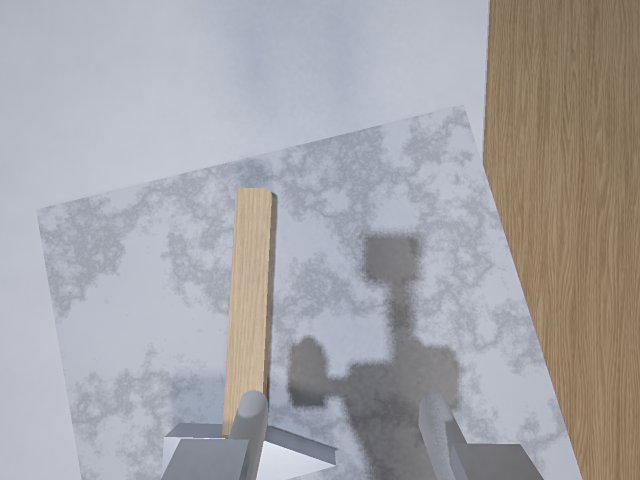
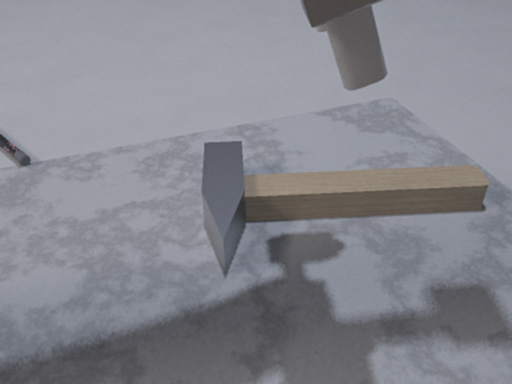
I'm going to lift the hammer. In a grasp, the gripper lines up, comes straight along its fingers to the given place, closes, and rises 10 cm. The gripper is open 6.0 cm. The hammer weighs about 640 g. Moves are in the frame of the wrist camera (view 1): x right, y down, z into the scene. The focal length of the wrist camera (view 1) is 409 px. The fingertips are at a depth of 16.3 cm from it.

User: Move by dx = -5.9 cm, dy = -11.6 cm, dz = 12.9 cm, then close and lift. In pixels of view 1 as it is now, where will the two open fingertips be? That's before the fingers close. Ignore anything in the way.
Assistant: [208, 173] and [292, 174]

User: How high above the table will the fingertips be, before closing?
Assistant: 2.8 cm

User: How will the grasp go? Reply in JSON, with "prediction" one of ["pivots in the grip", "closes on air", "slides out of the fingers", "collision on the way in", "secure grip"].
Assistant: {"prediction": "closes on air"}
